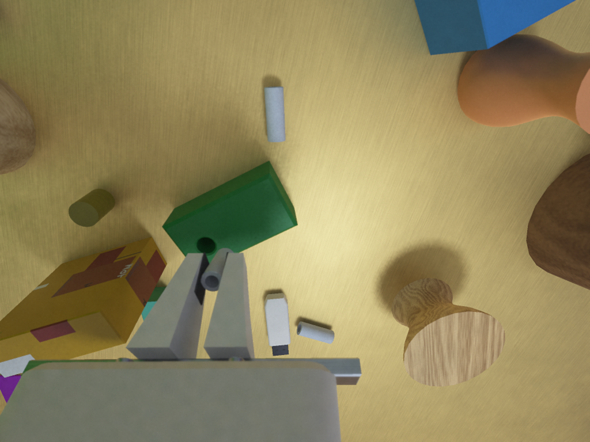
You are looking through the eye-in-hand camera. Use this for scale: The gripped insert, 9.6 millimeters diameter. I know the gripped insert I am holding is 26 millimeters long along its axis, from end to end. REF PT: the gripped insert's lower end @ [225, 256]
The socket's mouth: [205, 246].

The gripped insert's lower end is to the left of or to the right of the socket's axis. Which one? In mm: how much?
Right, 11 mm

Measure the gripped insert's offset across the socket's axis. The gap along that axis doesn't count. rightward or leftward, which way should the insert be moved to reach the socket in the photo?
leftward

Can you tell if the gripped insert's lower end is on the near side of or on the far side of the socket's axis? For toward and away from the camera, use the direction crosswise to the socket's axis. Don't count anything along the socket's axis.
Near side

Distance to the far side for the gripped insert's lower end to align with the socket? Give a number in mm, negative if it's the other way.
4

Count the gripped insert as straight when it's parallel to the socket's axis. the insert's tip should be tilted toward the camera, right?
yes
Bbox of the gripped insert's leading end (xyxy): [216, 247, 235, 265]
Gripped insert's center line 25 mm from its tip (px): [212, 280]
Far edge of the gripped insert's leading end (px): [223, 265]
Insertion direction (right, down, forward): [-0.08, -0.43, 0.90]
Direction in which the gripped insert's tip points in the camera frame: [0.00, -0.29, 0.96]
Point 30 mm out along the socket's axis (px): [193, 280]
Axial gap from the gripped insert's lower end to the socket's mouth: 12 mm
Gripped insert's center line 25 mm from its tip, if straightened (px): [218, 287]
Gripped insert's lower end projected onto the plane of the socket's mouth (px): [228, 244]
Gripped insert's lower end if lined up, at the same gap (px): [201, 258]
